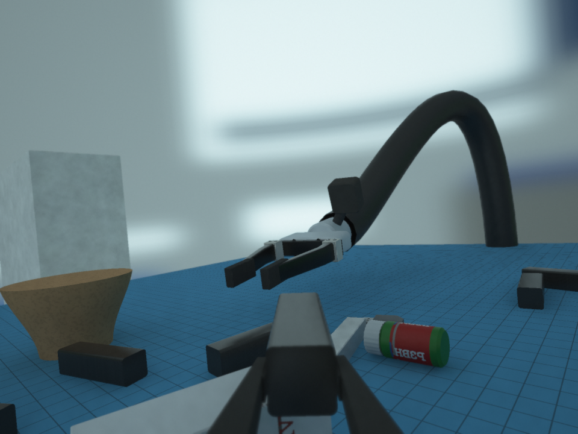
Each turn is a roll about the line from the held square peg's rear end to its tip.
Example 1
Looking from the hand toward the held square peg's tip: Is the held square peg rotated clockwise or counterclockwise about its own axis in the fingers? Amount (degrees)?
0°
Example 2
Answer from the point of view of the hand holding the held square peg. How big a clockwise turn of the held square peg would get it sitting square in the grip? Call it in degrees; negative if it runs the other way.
0
